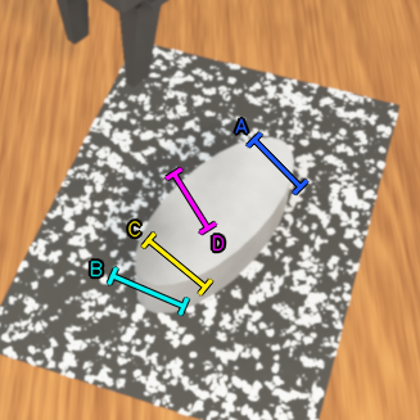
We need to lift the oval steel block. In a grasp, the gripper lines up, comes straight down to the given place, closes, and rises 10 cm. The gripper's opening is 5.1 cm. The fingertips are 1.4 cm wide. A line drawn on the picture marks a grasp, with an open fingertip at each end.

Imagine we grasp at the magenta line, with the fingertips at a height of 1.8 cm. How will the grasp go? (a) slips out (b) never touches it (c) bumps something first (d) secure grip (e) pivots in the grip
c
